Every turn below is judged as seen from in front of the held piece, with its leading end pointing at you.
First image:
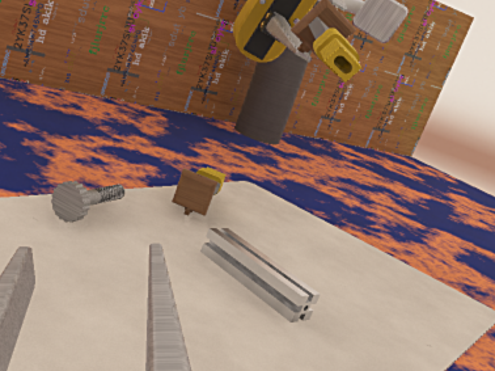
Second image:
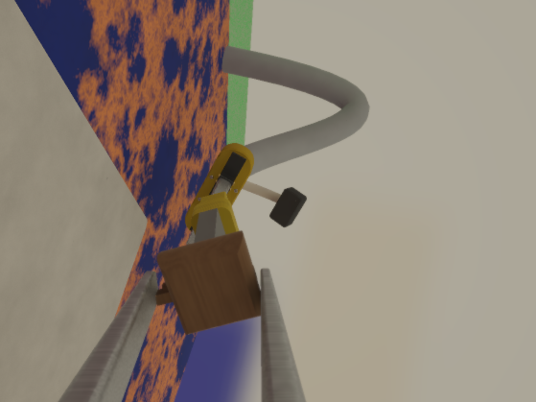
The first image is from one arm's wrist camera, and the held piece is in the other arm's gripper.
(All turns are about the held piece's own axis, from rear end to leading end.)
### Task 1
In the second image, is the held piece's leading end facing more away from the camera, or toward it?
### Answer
away
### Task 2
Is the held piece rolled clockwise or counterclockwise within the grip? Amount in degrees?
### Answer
clockwise, 13.2 degrees
